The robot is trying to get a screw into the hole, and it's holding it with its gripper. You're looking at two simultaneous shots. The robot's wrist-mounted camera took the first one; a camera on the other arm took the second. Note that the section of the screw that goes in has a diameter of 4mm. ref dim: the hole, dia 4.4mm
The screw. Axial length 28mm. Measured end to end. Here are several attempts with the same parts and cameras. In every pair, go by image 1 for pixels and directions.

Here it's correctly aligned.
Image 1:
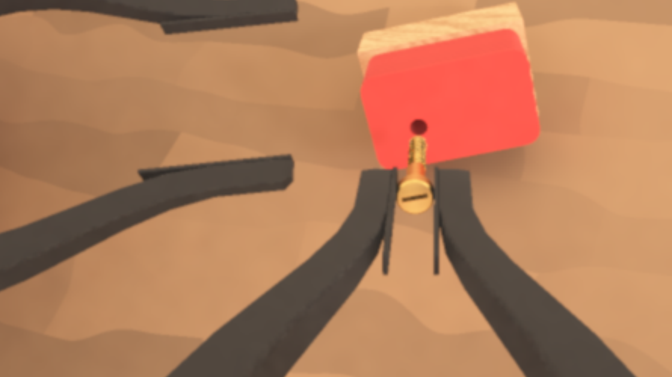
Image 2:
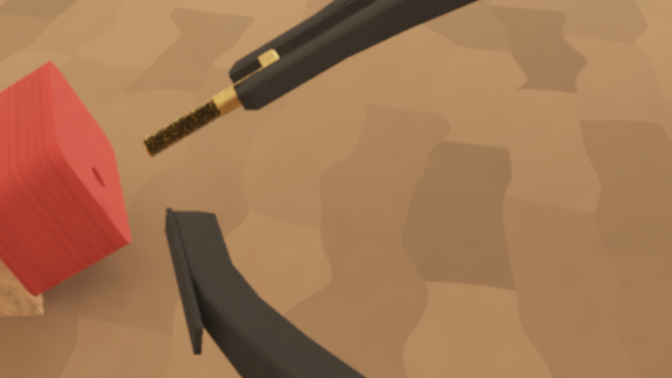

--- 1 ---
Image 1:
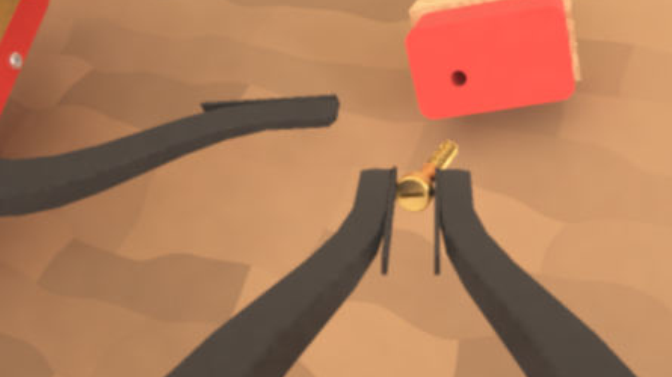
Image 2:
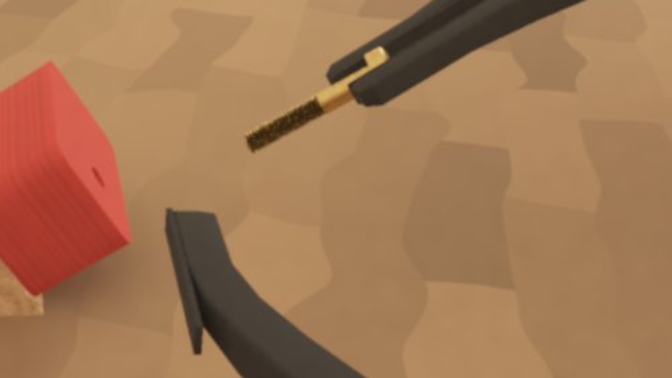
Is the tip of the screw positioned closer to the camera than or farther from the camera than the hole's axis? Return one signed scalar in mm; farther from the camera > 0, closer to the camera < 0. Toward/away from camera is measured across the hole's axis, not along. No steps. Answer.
8.3

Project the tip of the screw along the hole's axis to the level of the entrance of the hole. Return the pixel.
[461, 112]

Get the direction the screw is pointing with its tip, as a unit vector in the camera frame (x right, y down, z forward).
[0.28, -0.34, 0.90]

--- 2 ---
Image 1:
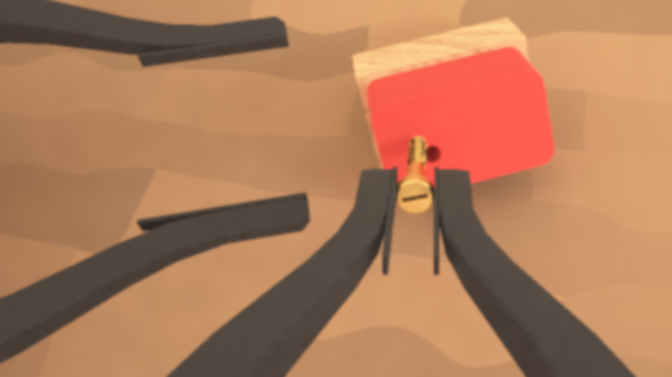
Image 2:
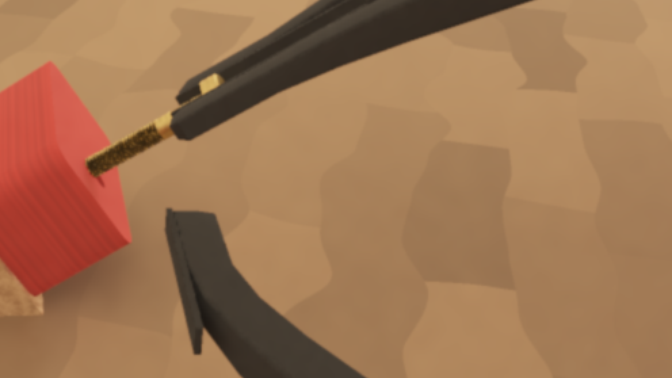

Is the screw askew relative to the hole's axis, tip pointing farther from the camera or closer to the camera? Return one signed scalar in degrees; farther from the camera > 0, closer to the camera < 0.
3

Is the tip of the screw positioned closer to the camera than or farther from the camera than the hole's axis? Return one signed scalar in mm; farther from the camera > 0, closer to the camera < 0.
-3.9

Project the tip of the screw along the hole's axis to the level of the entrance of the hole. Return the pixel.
[417, 142]

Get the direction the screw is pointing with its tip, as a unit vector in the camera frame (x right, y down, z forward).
[-0.01, -0.40, 0.92]

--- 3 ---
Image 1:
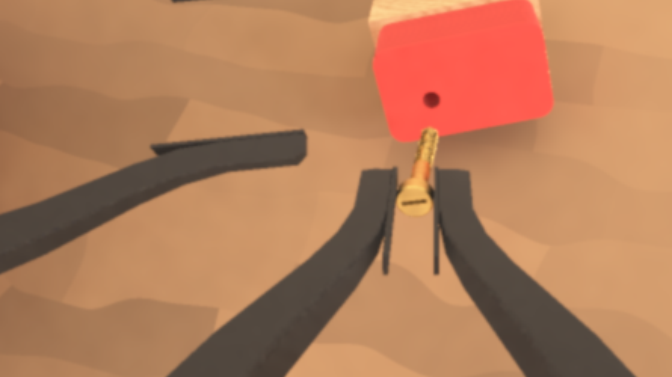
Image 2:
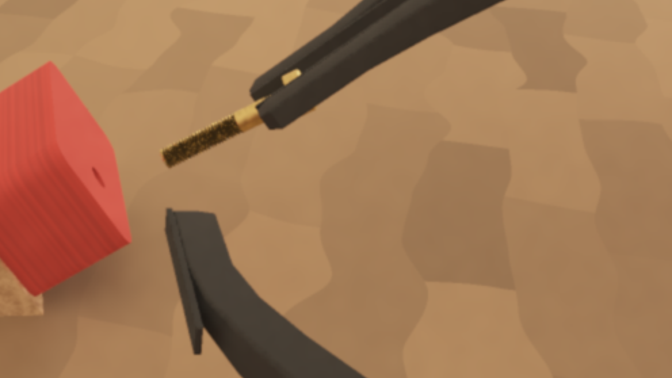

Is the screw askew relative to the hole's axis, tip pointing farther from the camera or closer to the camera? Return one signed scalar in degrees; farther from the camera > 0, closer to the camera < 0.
-3

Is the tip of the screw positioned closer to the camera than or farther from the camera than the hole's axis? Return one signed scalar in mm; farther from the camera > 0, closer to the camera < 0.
3.3

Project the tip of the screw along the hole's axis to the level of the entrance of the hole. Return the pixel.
[430, 112]

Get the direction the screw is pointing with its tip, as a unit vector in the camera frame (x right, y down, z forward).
[0.10, -0.50, 0.86]
